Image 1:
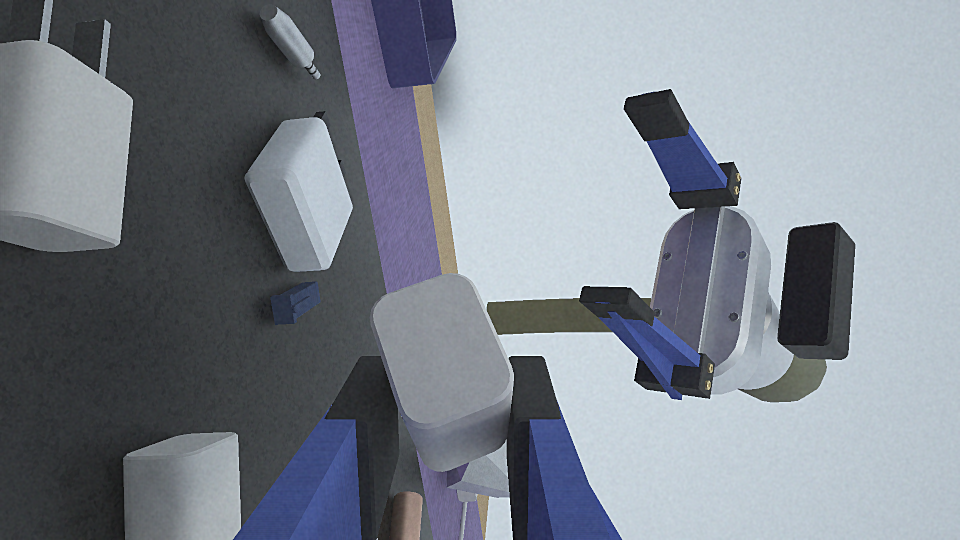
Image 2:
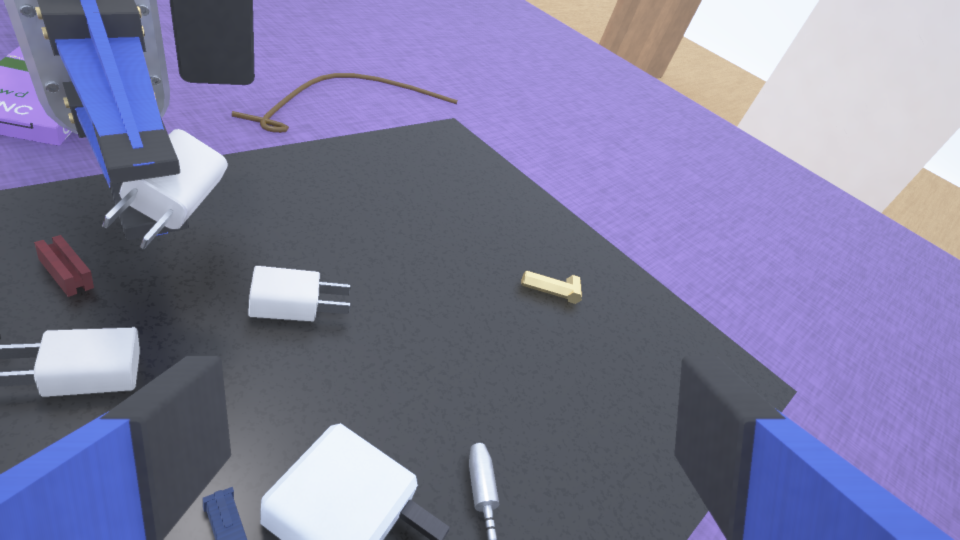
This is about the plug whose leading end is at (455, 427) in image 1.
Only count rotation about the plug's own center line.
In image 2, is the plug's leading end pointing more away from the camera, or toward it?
Toward
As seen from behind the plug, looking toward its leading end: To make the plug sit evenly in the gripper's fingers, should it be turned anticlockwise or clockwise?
Clockwise
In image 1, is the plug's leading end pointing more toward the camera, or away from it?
Away
